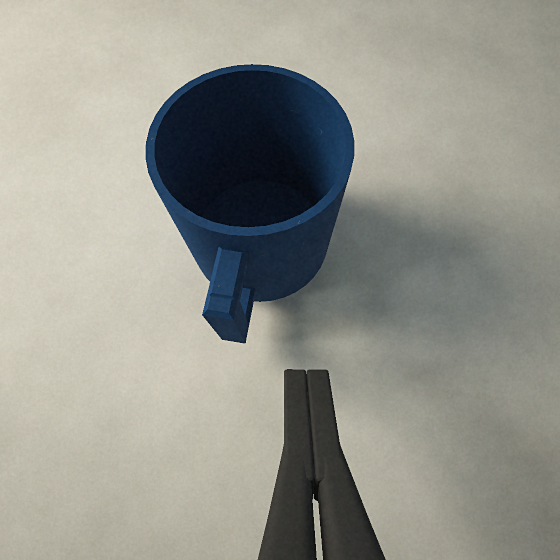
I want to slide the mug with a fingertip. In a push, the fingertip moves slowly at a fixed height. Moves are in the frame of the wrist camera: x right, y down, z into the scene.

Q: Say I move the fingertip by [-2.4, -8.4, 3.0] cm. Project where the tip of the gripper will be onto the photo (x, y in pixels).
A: [249, 181]

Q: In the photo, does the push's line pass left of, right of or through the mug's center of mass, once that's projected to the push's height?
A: Through it

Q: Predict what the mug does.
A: It slides along with almost no turn.

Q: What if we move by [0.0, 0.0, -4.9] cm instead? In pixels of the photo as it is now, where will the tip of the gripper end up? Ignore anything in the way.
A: [319, 431]

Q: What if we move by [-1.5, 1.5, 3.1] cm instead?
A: [268, 394]
